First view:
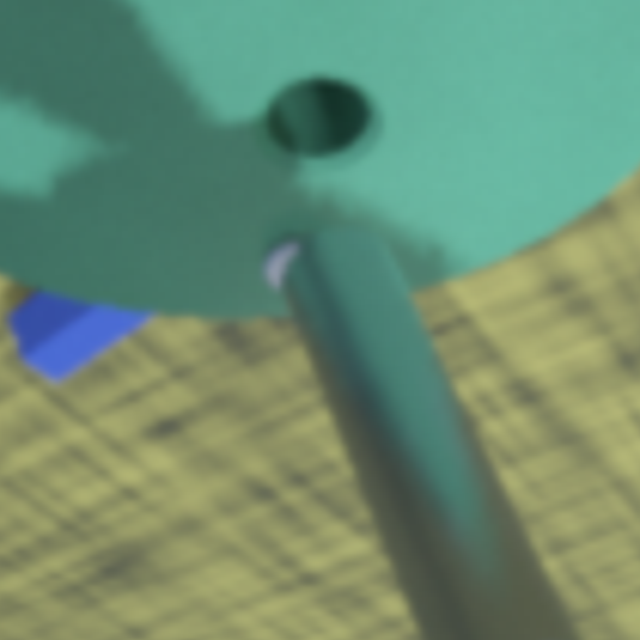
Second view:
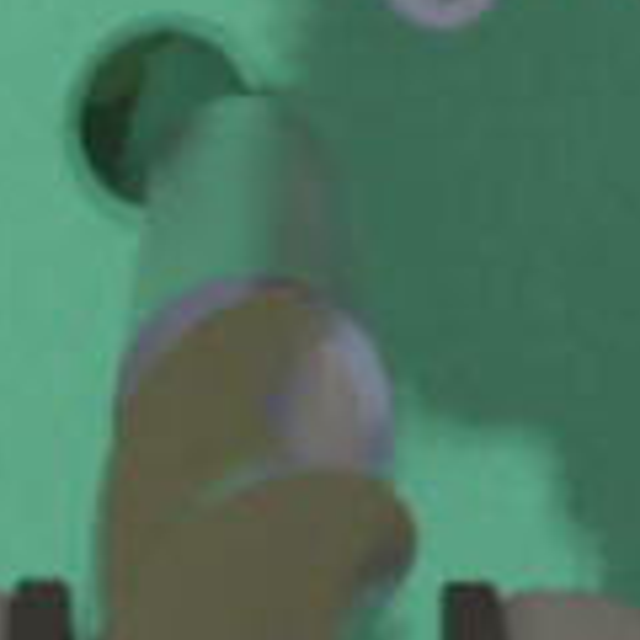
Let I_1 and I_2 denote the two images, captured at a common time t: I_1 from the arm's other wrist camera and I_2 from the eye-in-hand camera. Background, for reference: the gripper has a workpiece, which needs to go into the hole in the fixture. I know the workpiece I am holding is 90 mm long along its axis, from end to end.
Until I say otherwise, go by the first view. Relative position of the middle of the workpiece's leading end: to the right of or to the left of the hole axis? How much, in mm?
right, 0.6 mm

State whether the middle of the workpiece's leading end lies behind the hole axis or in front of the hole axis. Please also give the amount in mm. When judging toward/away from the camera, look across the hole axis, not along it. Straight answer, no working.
behind, 0.4 mm

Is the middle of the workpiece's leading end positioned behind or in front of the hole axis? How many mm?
behind, 0.4 mm

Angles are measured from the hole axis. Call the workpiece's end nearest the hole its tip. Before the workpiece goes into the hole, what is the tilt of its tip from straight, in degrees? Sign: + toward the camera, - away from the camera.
-7°

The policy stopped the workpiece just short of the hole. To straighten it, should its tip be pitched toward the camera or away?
Its tip should be pitched toward the camera.

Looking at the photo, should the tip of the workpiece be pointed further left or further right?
It should be pointed further right.

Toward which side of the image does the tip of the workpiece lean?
Left
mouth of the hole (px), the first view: (318, 126)
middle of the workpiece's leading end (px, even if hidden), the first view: (333, 267)
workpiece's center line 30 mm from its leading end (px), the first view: (467, 569)
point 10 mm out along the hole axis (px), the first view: (322, 211)
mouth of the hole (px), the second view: (170, 125)
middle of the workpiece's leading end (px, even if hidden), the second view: (246, 194)
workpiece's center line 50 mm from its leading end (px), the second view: (253, 513)
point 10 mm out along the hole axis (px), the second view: (217, 178)
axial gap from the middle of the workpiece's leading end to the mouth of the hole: 15.5 mm
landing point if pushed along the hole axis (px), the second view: (169, 110)
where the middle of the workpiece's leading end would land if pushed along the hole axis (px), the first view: (325, 129)
